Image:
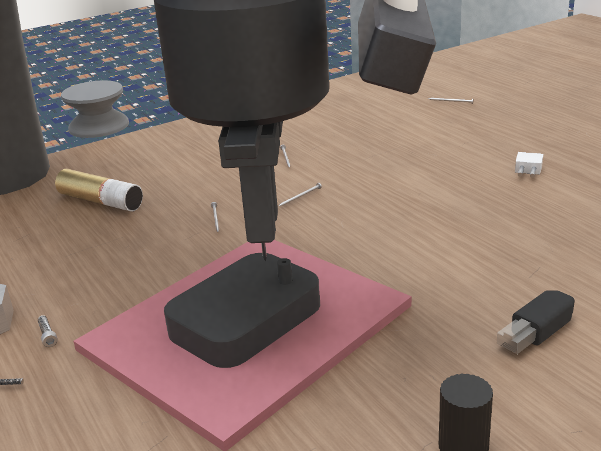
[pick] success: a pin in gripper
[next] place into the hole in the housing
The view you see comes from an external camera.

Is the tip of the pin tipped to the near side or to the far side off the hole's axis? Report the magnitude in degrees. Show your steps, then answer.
If it were straight, the pin would be seen about 59° from end-on
It's seen about 43° from end-on
Its top leans 59 - 43 = 16° to the near side, so its tip points to the far side
So: Far side, 16°
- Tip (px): [265, 260]
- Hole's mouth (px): [283, 261]
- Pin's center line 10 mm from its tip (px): [263, 247]
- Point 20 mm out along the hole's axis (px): [280, 227]
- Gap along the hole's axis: 1.8 mm
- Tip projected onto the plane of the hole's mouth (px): [265, 263]
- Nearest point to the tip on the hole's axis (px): [283, 258]
